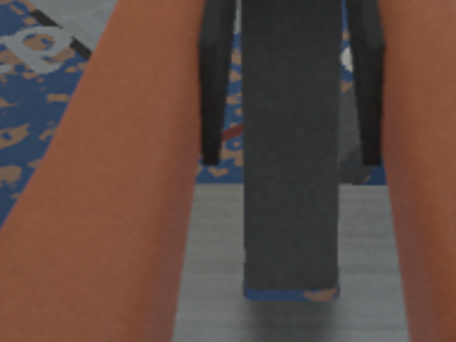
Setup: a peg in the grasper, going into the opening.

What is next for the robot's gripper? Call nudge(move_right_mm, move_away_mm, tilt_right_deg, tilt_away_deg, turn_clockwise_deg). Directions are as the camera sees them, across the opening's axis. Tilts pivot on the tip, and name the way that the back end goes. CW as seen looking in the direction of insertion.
nudge(0.0, -0.3, 0, 0, 0)

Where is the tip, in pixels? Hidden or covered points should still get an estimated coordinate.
x=290, y=257

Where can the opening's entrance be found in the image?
x=291, y=266

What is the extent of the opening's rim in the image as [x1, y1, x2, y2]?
[241, 234, 340, 301]

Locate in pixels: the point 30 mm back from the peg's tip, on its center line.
x=291, y=34

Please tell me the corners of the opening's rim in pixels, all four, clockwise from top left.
x=246, y=234, x=336, y=234, x=340, y=301, x=241, y=300

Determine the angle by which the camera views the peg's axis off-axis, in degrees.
49°

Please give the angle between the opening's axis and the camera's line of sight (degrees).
49°

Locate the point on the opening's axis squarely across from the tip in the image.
x=291, y=259

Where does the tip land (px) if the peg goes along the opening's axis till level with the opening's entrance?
x=290, y=264
